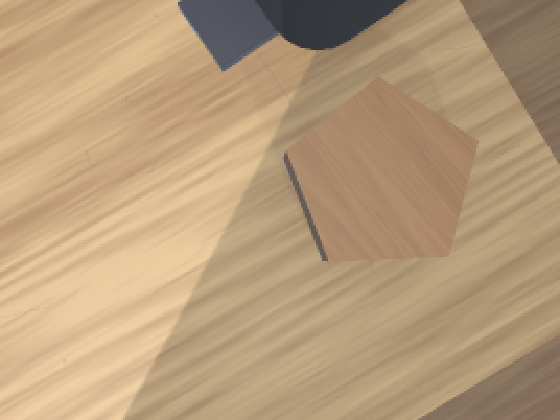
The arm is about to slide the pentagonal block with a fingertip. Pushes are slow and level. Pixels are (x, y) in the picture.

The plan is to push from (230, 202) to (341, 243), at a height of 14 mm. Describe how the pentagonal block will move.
It slides, and turns counterclockwise by about 25° (seen from above).
